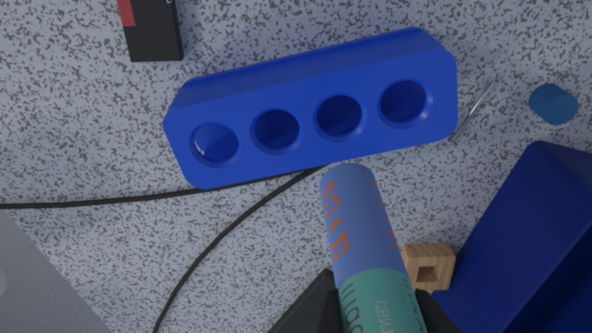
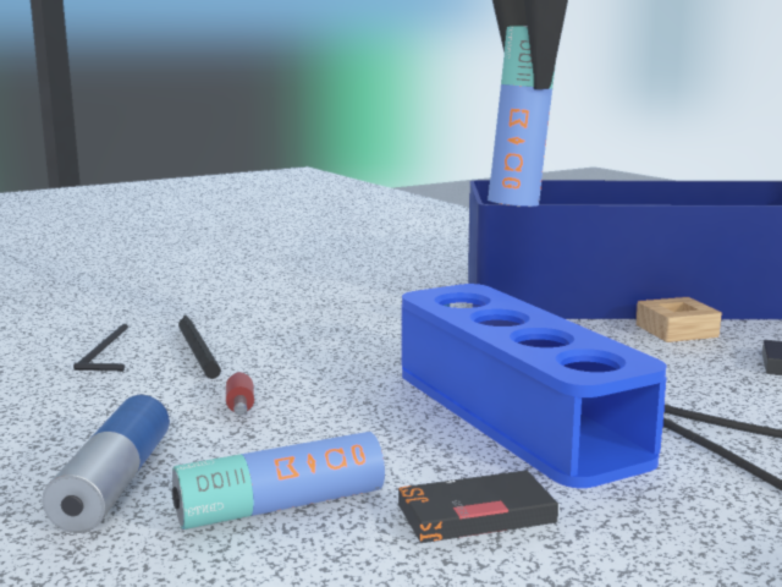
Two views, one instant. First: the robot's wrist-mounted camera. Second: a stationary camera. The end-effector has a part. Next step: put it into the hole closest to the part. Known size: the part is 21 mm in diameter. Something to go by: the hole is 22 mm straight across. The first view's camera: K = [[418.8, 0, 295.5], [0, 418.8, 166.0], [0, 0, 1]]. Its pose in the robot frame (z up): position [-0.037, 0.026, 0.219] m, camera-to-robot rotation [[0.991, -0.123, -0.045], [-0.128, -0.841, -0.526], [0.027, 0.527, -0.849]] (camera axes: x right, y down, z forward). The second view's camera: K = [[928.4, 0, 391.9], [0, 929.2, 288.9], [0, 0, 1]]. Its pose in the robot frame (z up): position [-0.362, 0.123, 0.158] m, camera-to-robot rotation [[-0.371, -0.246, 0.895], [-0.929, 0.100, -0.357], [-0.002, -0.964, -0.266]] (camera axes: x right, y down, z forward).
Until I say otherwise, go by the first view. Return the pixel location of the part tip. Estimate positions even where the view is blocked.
(347, 184)
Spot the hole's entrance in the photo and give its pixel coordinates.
(339, 118)
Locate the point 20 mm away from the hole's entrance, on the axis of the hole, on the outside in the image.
(345, 138)
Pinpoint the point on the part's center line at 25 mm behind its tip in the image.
(359, 233)
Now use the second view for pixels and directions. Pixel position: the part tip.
(513, 203)
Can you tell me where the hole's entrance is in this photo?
(499, 317)
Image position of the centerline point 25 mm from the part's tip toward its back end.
(520, 142)
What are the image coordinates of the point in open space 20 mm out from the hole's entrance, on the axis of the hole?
(501, 272)
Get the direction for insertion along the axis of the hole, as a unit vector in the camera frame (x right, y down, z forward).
[0.00, 0.96, 0.27]
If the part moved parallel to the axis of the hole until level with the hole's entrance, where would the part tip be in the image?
(509, 318)
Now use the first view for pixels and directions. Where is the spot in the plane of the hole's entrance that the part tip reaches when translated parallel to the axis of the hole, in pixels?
(333, 124)
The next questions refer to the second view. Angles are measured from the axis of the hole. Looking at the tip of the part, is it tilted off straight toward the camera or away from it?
Toward
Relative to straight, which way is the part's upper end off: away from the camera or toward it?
Its upper end is off away from the camera.
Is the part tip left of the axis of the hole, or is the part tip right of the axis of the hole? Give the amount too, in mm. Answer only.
4.1 mm right
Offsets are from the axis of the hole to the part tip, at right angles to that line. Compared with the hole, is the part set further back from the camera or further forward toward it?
Further forward
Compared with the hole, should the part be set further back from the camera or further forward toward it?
Further back
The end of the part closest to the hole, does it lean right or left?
It leans left.
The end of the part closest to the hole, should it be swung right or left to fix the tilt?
It should be swung right.
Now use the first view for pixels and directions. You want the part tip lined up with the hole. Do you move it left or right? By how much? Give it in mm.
3.8 mm right
